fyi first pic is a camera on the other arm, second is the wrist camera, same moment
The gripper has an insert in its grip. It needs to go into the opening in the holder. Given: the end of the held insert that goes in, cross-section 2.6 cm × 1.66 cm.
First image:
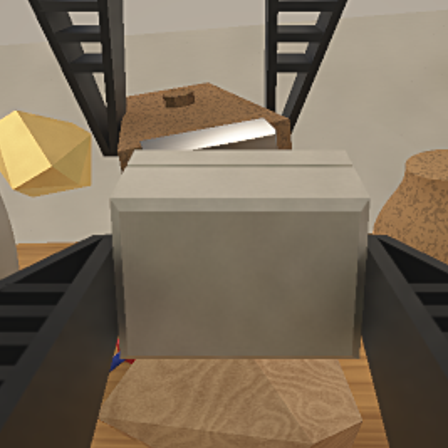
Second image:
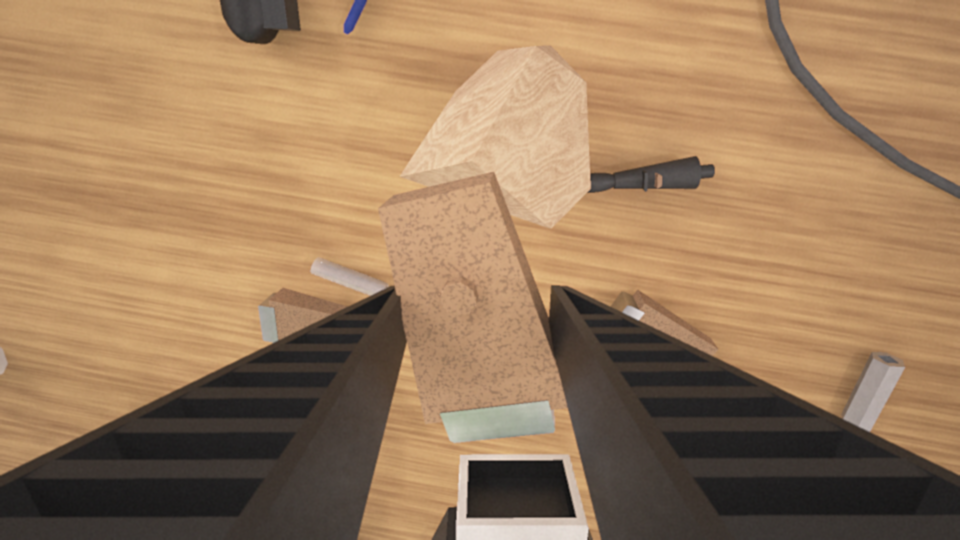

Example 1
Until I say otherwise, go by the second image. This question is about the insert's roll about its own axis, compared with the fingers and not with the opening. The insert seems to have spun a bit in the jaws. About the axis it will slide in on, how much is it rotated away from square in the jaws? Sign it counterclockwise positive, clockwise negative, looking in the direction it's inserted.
-7°
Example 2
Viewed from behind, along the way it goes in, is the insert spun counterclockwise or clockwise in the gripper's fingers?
clockwise
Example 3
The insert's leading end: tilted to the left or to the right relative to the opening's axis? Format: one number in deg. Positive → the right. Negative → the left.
+14
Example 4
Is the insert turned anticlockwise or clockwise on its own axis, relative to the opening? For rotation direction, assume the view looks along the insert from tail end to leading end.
clockwise
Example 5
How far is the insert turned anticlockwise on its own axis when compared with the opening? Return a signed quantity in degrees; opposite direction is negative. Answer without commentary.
-7
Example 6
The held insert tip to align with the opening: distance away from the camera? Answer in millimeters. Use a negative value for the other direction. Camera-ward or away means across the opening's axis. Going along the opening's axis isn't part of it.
-1.3
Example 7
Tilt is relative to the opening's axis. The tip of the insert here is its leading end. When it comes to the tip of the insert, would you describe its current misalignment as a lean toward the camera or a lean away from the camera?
Away
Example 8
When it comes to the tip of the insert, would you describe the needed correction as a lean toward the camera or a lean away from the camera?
Toward
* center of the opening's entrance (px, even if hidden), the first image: [239, 219]
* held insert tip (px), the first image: [218, 183]
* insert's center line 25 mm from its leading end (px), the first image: [194, 146]
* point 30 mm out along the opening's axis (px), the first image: [239, 165]
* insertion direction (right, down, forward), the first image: [0.00, 0.33, -0.94]
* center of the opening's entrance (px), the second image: [518, 486]
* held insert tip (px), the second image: [504, 414]
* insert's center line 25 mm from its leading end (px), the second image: [480, 334]
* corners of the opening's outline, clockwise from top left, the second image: [467, 459], [562, 459], [576, 518], [466, 518]
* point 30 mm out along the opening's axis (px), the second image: [522, 397]
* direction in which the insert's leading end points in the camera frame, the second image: [0.25, 0.89, 0.39]
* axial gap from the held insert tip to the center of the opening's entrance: 23.5 mm
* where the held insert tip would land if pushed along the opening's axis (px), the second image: [502, 481]
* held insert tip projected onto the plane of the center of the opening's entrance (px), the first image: [214, 229]
